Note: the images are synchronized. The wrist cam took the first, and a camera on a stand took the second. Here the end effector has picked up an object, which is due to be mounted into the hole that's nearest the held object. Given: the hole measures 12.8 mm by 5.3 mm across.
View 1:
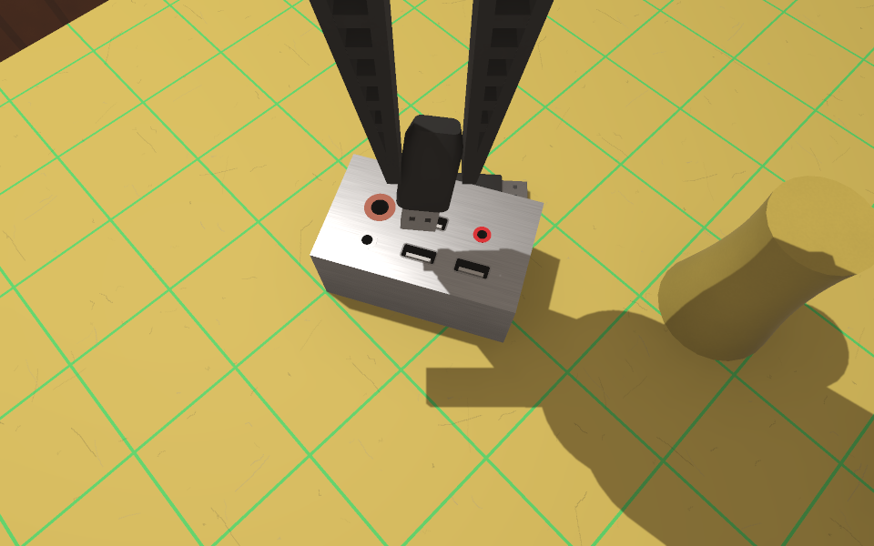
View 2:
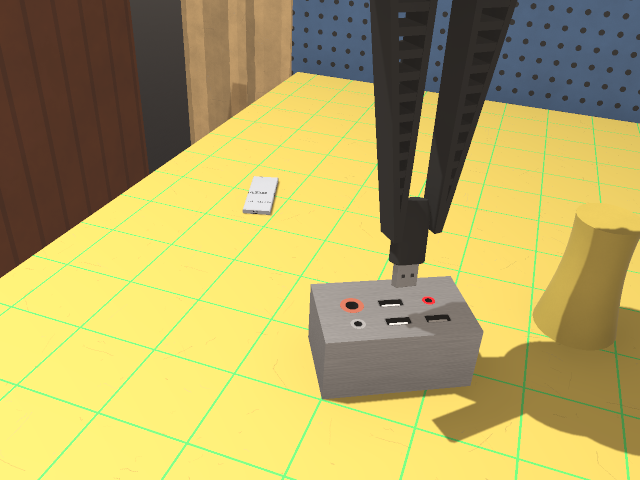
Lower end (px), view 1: (417, 226)
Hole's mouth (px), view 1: (418, 254)
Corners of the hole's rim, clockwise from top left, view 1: (405, 243), (437, 252), (433, 264), (400, 255)
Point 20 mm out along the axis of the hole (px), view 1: (417, 228)
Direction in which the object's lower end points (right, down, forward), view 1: [-0.15, 0.60, 0.79]
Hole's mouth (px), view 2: (398, 321)
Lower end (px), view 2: (403, 285)
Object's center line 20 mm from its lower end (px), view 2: (408, 245)
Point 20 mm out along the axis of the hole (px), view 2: (403, 289)
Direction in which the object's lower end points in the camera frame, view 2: [-0.07, 0.96, 0.27]
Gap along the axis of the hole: 22.1 mm
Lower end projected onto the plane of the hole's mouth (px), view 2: (398, 321)
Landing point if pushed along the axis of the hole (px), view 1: (419, 253)
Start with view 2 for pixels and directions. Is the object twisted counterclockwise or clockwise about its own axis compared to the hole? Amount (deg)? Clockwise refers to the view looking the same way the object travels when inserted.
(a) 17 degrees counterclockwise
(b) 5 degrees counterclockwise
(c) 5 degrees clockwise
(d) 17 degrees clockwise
a
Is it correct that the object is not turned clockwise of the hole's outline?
Yes
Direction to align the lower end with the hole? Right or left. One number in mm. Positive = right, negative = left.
0.0
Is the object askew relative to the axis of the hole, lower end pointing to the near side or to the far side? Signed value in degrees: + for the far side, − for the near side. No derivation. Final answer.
-16
